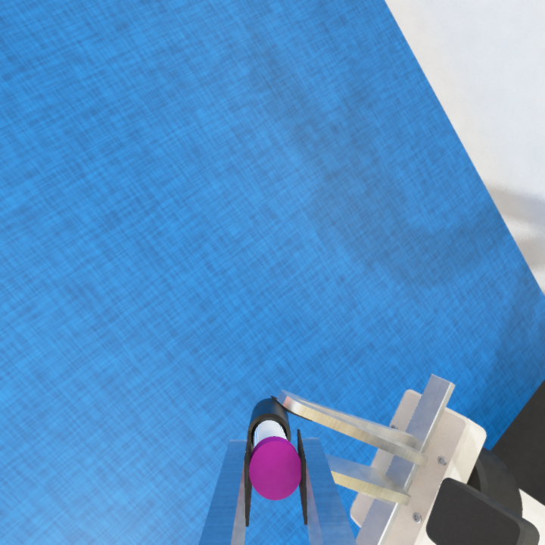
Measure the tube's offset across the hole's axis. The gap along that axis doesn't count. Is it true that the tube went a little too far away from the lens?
No

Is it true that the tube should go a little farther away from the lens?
Yes

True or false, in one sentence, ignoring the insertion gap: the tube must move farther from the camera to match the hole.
True, it must move farther from the camera.

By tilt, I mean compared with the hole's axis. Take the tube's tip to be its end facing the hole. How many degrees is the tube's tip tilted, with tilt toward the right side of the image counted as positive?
-3°

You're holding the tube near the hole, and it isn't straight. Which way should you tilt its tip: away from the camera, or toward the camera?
toward

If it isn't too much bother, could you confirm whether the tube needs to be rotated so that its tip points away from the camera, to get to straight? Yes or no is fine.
No
